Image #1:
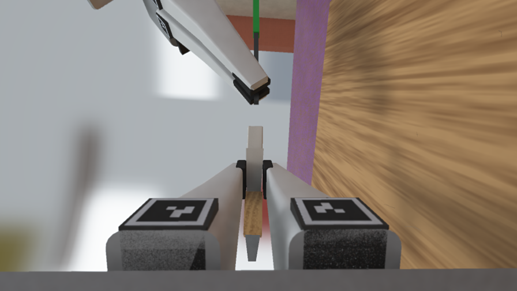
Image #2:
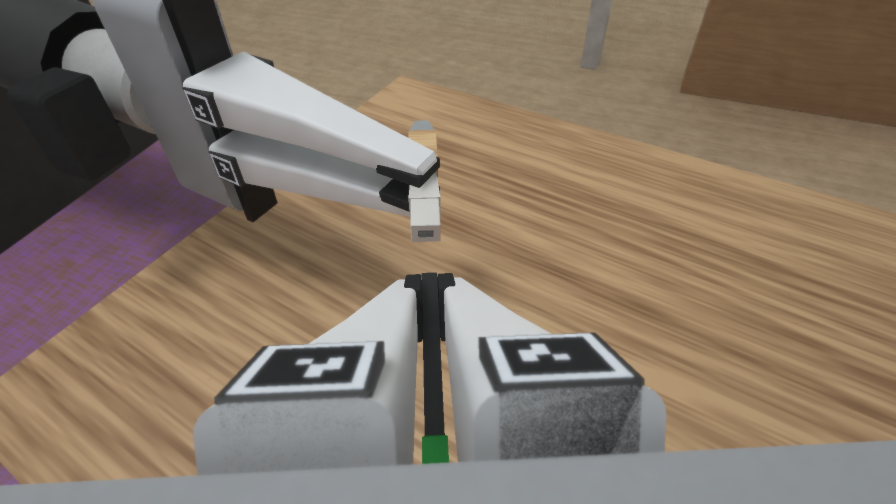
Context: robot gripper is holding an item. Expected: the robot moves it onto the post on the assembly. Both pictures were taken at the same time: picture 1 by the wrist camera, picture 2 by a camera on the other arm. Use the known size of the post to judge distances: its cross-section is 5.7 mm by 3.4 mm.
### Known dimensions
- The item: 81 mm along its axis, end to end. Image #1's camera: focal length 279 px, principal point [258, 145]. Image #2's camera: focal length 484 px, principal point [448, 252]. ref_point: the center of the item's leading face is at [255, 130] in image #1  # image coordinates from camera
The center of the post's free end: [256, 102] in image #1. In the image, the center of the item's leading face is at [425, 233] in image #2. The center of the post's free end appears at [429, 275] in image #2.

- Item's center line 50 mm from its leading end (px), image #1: [253, 205]
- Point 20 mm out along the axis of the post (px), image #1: [256, 128]
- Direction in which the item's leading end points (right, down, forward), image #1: [0.02, -0.91, 0.40]
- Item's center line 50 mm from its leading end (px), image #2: [423, 159]
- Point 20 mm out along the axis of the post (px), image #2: [428, 238]
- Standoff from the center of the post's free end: 22.0 mm
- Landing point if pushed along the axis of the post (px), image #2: [426, 274]
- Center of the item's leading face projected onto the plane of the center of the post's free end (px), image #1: [255, 101]
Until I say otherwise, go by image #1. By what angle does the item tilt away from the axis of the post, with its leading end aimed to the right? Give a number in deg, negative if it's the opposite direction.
+1
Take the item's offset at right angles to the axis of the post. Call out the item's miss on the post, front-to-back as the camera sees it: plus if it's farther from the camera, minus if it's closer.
-0.9 mm
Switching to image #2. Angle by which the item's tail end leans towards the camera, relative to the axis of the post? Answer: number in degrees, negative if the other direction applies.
+1
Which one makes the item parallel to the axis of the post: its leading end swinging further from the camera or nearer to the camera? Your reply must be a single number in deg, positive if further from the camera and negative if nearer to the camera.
-1
